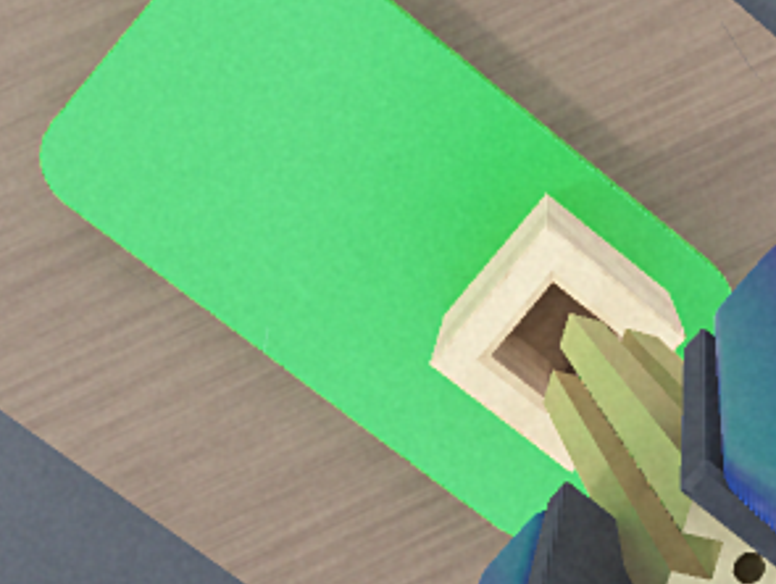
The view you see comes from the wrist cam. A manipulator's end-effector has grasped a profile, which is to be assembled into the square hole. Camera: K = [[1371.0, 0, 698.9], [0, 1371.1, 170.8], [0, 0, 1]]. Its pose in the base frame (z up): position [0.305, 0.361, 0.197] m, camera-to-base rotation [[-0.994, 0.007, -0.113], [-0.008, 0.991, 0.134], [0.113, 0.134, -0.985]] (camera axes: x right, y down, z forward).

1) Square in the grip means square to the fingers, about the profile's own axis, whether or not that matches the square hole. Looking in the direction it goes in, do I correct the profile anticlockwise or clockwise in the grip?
clockwise

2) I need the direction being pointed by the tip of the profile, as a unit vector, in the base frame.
[0.12, 0.06, -0.99]

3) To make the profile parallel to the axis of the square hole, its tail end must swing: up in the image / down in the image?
down

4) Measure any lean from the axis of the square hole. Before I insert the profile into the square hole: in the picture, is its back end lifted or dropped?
Lifted

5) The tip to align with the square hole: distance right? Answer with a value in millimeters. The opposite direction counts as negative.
-4

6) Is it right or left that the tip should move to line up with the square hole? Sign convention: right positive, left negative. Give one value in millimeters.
-4

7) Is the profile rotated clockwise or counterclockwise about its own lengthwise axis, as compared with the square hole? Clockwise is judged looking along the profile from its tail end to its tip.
counterclockwise

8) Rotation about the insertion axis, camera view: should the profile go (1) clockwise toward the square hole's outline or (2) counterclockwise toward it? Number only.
1

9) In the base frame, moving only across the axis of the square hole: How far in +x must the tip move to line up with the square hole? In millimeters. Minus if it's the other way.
4

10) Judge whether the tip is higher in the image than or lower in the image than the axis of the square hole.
higher

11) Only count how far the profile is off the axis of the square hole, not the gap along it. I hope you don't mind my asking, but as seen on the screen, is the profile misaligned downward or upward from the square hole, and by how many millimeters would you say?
Upward, 3 mm

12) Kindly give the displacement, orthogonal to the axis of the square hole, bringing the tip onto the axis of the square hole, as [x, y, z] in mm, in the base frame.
[4.2, 3.0, 0.0]

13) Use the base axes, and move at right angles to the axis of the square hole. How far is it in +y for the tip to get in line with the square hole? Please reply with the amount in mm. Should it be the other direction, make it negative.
3

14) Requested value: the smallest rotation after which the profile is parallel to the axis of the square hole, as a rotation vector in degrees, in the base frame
[-3, 7, 0]
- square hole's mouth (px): (559, 350)
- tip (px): (600, 369)
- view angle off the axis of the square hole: 15°
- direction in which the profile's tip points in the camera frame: [-0.23, -0.07, 0.97]
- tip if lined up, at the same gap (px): (561, 397)
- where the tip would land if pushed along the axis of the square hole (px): (594, 325)
